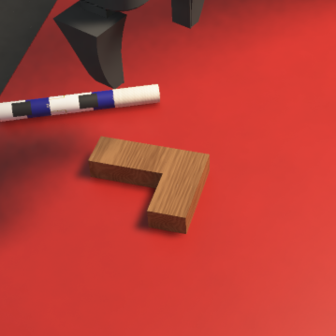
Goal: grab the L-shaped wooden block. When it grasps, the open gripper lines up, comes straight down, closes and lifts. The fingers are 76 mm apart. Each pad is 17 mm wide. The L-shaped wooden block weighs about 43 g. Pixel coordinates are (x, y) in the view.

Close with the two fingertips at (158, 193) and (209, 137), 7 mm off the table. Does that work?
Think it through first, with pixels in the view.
Way in: a finger hits the L-shaped wooden block at (166, 187).
Answer: No.
